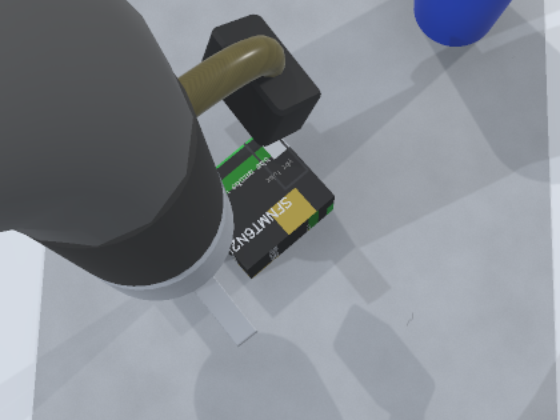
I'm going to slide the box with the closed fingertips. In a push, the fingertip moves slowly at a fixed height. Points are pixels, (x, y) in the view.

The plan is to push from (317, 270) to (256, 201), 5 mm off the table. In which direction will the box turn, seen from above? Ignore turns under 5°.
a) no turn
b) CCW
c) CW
a
